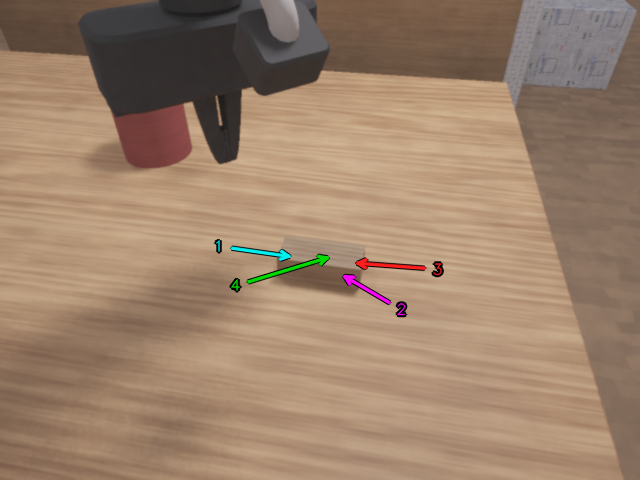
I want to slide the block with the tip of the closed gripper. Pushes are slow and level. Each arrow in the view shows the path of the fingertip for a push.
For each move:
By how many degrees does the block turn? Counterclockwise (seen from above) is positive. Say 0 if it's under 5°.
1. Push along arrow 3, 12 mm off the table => 0
